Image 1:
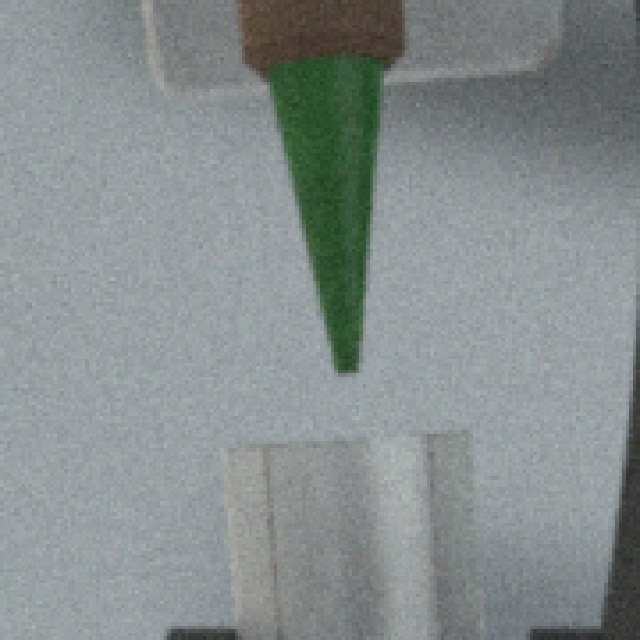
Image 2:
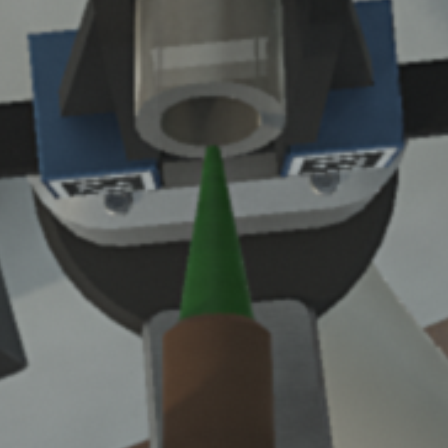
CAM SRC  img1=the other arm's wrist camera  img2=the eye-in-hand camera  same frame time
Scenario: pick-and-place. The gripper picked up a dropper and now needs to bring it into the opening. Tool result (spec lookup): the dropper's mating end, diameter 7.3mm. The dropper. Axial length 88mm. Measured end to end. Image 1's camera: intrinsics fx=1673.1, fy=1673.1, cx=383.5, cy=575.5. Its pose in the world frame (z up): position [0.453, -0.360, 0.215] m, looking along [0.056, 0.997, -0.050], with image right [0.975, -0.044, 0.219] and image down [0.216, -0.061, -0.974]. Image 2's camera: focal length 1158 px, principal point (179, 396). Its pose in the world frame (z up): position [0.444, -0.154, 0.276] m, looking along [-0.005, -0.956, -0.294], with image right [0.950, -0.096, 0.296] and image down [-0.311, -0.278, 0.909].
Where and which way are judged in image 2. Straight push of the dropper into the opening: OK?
Not yet. Move the dropper 2.2 mm away from the viewer. Then slide it straight in.
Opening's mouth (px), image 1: (346, 441)
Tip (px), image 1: (347, 373)
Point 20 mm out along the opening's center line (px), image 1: (322, 108)
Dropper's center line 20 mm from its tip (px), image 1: (323, 46)
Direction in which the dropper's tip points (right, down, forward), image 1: [0.07, 1.00, 0.06]
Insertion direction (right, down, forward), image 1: [0.07, 1.00, 0.06]
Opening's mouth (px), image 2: (210, 122)
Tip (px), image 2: (213, 149)
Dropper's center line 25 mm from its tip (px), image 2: (218, 395)
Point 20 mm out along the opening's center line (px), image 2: (213, 309)
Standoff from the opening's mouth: 4.2 mm
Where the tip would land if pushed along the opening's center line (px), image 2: (212, 110)
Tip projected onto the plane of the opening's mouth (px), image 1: (352, 441)
